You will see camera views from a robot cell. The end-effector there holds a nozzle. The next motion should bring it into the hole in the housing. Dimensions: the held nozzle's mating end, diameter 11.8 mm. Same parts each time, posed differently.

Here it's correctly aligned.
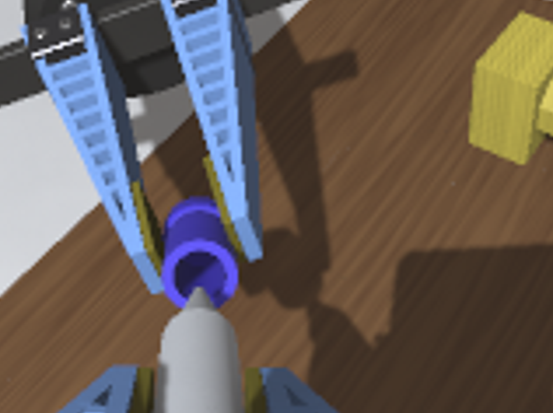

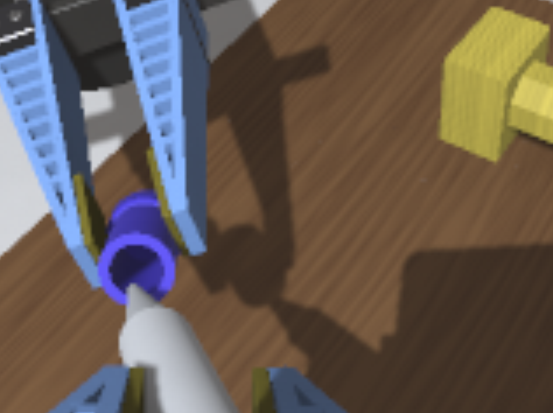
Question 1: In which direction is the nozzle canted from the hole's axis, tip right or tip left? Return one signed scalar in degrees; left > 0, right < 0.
11
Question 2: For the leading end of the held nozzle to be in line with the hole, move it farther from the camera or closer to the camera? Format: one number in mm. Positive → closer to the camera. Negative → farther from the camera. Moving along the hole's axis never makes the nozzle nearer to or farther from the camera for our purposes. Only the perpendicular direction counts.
1.5

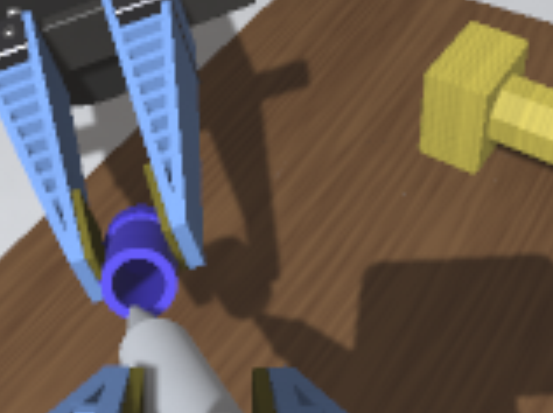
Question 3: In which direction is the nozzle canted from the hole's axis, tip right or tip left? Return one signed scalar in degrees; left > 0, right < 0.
8
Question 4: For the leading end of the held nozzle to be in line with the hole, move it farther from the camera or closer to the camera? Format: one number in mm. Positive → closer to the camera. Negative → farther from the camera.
2.7

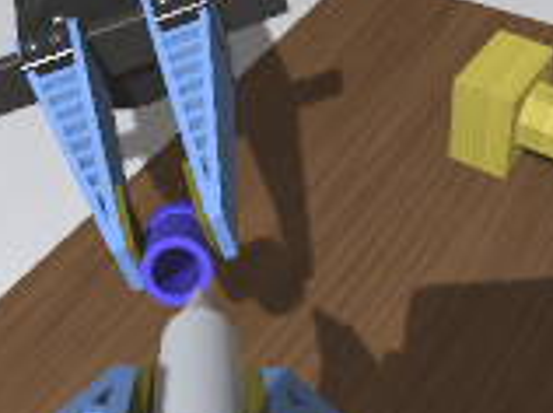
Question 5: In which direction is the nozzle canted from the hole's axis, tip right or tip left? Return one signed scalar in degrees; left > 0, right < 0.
0
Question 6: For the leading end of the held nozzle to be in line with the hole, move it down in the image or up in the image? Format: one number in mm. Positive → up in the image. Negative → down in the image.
-1.7
